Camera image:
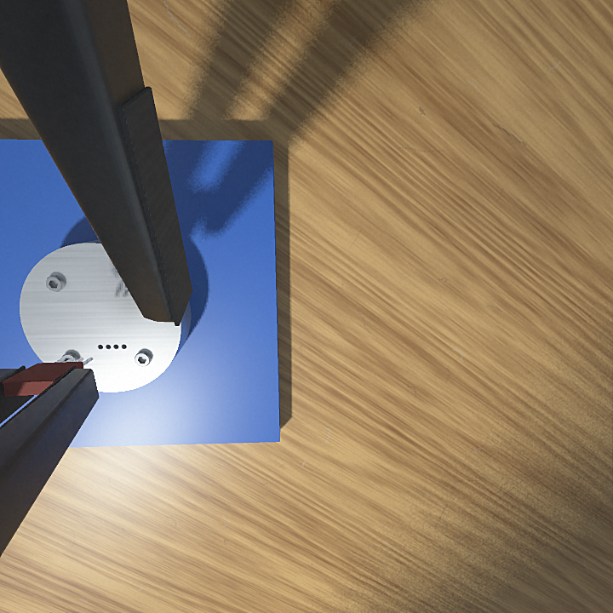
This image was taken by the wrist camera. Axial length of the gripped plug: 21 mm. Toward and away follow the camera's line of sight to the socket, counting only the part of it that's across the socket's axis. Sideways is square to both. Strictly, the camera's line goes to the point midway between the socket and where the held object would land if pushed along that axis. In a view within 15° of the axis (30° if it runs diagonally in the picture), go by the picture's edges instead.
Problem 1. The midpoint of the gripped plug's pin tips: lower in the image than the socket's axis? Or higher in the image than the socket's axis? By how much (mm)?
3.4 mm higher

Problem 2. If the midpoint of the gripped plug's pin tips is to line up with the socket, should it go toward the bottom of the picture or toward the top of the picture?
down

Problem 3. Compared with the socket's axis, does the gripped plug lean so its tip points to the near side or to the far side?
far side

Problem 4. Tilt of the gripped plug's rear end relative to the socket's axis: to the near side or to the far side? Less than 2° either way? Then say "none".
near side
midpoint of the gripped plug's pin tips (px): [77, 359]
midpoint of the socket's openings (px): [112, 346]
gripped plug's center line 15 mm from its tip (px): [45, 378]
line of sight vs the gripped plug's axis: 31°
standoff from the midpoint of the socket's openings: 17.2 mm
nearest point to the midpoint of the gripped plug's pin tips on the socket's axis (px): [84, 369]
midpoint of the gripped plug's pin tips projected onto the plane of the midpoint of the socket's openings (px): [106, 337]
